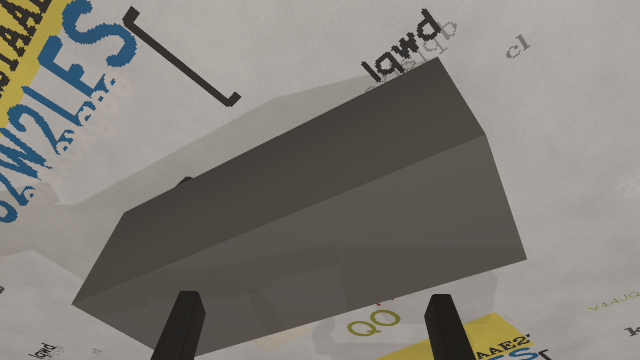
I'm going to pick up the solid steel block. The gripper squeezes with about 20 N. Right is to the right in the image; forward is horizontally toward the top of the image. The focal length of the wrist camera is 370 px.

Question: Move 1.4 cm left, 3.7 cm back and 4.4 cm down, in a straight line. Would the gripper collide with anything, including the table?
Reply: Yes.
